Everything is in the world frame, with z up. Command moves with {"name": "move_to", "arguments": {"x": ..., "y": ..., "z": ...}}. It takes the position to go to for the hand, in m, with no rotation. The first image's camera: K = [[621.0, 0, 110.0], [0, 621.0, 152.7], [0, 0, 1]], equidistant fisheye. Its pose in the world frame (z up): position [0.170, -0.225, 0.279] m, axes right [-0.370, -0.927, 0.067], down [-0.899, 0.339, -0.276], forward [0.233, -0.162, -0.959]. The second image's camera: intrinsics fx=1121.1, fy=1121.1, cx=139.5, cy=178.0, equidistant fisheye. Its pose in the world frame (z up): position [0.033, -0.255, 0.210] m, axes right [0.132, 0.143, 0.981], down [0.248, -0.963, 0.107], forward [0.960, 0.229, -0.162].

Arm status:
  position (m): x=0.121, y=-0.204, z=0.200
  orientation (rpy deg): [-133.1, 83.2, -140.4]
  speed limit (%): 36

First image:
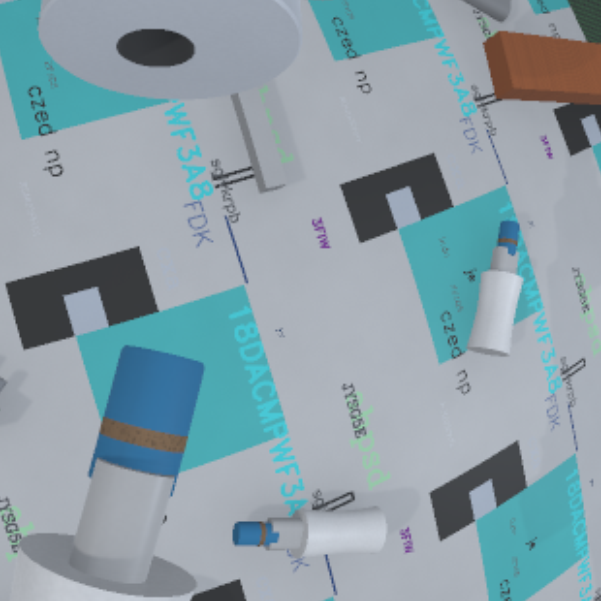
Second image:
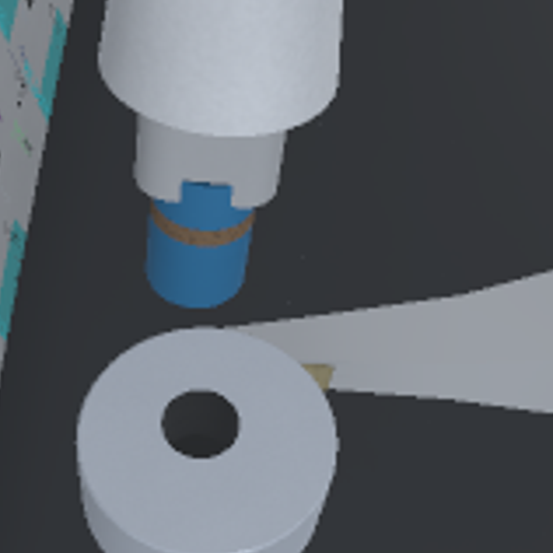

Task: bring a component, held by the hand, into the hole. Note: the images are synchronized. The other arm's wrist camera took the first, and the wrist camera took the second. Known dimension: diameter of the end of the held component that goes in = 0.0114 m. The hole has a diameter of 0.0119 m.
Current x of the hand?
0.121

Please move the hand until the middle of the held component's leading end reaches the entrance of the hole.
{"name": "move_to", "arguments": {"x": 0.162, "y": -0.220, "z": 0.200}}
